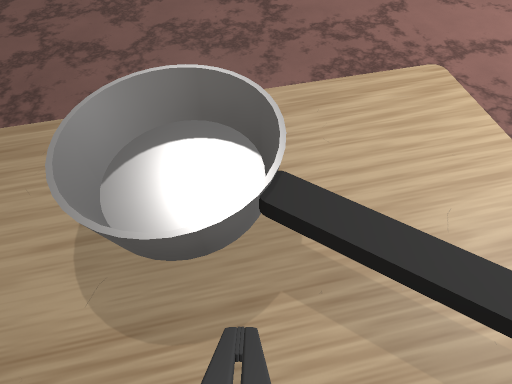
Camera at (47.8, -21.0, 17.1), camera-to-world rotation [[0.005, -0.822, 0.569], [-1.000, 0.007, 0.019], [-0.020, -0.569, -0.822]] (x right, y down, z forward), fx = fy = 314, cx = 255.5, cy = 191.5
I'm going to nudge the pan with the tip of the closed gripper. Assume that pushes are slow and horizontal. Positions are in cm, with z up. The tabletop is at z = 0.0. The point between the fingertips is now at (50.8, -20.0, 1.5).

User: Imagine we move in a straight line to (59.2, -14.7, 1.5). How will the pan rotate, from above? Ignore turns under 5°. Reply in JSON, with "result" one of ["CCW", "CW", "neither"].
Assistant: {"result": "CW"}

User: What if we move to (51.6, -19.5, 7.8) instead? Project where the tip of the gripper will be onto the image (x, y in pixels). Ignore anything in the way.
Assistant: (214, 262)

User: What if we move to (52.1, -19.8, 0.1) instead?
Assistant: (239, 309)

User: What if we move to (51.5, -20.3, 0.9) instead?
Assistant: (248, 318)

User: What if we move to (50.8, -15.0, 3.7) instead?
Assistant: (115, 318)

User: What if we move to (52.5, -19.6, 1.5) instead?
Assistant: (234, 294)
